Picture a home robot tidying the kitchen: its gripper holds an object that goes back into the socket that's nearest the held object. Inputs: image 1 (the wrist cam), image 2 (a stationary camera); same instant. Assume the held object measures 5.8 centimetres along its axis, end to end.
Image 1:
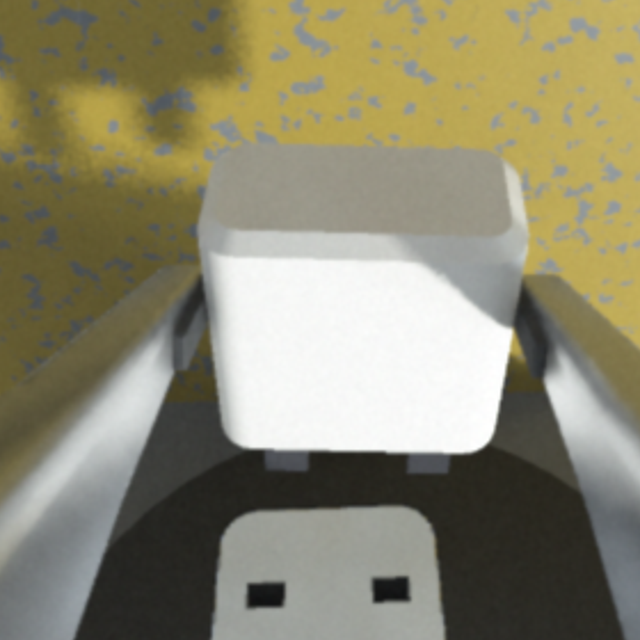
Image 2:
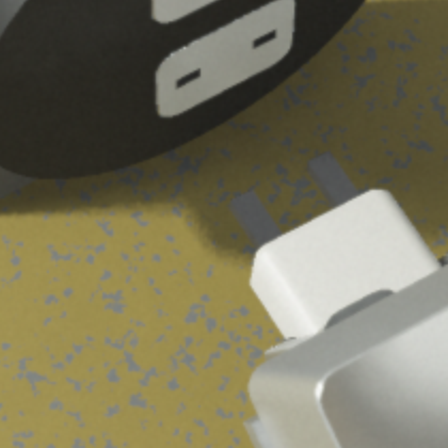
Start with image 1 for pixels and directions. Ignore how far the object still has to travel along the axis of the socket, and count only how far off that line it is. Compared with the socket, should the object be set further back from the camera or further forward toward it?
Further forward

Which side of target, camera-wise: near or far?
Far.

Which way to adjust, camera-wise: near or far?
Near.

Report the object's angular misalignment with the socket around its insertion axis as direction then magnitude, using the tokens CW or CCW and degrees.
CW 3

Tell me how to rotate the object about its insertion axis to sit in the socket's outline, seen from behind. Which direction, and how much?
Counterclockwise, 3 degrees

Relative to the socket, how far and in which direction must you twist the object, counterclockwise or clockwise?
Twist it 3° counterclockwise.

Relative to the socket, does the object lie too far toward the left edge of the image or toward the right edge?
It lies too far toward the right edge.

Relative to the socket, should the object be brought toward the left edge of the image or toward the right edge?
It should be brought toward the left edge.
